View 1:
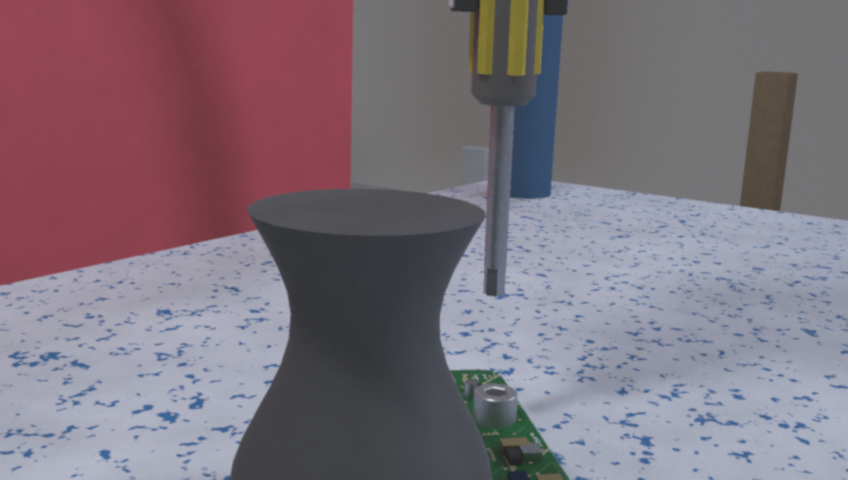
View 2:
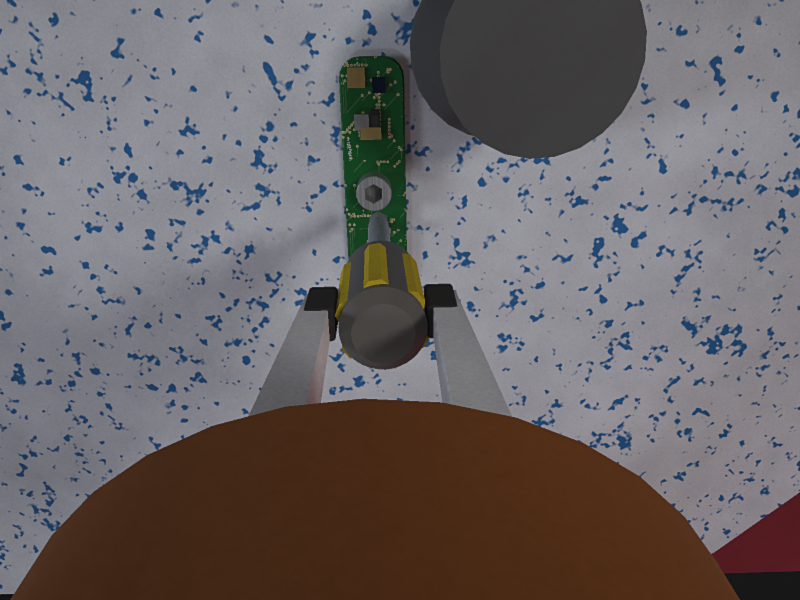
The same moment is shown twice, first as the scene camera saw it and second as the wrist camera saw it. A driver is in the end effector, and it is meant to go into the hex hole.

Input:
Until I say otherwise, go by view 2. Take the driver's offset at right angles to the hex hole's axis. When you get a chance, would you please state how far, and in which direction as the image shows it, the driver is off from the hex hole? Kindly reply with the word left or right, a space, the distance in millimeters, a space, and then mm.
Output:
right 2 mm
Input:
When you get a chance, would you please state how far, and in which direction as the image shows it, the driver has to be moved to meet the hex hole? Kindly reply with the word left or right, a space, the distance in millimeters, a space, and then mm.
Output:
left 2 mm
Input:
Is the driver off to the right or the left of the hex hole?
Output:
It's off to the right.
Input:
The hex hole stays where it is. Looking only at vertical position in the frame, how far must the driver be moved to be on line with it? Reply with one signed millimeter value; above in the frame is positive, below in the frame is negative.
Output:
+2 mm
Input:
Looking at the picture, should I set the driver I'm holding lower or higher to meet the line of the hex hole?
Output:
higher
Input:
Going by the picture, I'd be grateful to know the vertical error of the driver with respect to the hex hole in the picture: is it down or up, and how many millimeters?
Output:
Down, 2 mm
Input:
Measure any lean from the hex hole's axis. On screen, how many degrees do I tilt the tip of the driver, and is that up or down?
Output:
2°, up
